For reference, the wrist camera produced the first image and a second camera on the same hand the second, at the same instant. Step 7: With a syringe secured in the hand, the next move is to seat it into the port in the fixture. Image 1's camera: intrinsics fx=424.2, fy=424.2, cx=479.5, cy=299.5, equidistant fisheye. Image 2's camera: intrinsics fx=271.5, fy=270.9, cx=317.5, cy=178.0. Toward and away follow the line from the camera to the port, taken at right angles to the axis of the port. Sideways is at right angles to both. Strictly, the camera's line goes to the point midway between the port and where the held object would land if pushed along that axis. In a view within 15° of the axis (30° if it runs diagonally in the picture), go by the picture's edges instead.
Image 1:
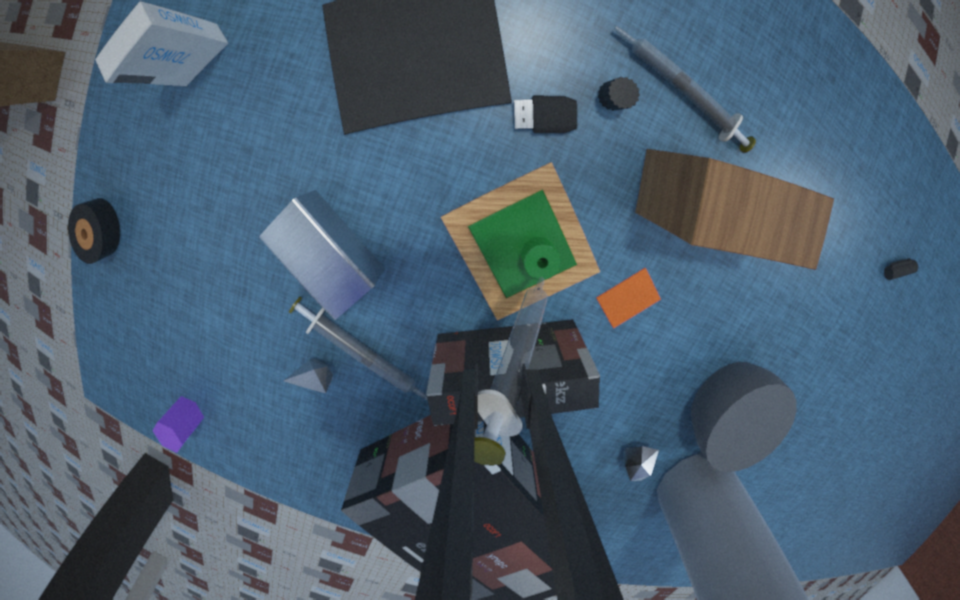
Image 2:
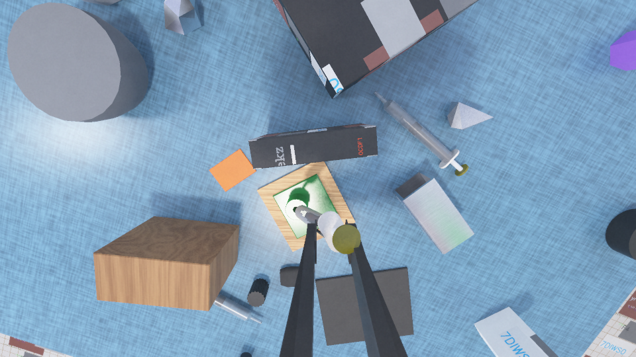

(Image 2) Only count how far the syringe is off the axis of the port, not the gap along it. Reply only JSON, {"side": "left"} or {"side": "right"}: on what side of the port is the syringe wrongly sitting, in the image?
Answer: {"side": "right"}
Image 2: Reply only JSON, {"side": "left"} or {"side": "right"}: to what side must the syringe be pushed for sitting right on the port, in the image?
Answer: {"side": "left"}
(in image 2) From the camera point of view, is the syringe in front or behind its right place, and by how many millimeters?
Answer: In front, 5 mm
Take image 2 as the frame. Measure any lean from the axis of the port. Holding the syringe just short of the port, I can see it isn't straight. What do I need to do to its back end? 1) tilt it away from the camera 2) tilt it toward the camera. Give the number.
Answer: 1
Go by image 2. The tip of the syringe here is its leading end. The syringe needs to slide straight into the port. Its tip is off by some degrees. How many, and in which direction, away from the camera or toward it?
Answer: 15 degrees, away from the camera.
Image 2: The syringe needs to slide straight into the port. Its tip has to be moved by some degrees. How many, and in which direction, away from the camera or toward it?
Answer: 15 degrees, toward the camera.
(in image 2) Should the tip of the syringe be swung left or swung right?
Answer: It should be swung right.
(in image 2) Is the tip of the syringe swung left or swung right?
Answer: It's swung left.
